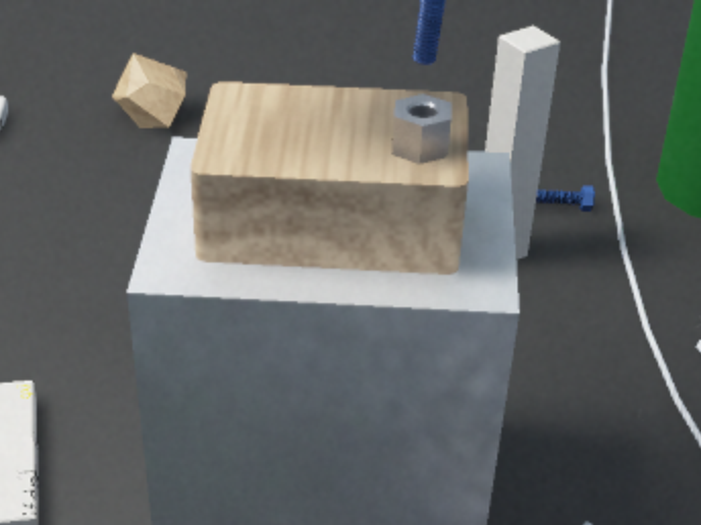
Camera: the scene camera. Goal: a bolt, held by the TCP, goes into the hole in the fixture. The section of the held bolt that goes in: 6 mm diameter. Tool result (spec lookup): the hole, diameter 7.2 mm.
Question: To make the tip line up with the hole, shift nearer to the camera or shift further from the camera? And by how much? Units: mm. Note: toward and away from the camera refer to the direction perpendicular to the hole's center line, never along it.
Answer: 0 mm

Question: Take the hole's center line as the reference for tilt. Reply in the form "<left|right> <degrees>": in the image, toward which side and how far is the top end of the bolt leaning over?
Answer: right 4.1

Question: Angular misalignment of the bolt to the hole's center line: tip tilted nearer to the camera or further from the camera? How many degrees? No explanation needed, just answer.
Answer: 3.3° further
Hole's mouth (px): (422, 109)
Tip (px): (424, 59)
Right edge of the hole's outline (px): (436, 110)
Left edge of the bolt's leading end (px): (412, 57)
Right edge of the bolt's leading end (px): (435, 60)
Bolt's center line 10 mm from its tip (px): (430, 22)
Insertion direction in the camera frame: [0.00, 0.71, 0.70]
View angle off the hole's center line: 61.7°
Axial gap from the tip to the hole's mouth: 14 mm
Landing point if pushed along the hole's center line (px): (420, 109)
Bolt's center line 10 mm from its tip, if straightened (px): (427, 20)
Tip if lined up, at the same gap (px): (426, 59)
